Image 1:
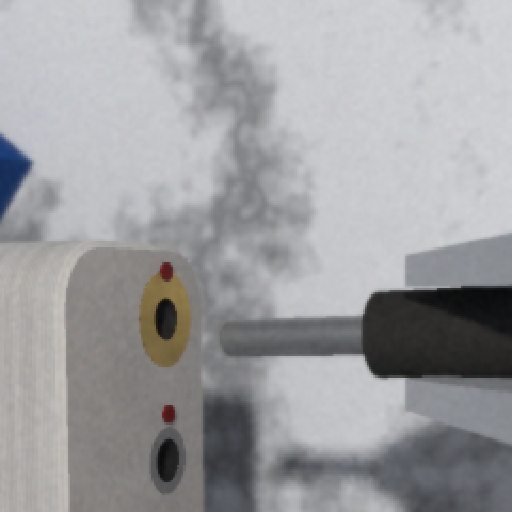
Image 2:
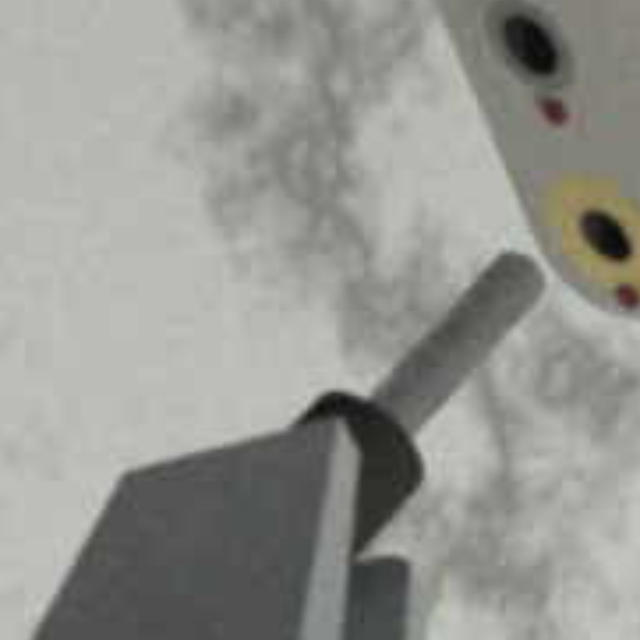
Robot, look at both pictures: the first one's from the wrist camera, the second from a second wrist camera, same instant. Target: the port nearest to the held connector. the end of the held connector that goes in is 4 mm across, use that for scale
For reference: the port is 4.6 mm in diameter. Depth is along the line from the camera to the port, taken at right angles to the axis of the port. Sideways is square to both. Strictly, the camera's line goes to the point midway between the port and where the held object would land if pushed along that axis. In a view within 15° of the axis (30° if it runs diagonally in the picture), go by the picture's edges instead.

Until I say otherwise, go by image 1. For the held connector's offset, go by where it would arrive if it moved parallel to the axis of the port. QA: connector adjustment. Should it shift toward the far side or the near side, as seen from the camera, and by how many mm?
Near side, 1 mm

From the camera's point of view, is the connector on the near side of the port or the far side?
The far side.

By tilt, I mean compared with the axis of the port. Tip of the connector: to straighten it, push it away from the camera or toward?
Toward

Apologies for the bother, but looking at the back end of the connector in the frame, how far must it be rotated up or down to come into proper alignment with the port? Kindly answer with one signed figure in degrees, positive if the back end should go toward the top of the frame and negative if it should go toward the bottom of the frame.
-2°

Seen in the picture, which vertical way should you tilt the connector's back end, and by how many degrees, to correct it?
Down, 2°

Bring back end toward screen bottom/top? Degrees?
Toward screen bottom, 2°

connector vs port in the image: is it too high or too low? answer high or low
low
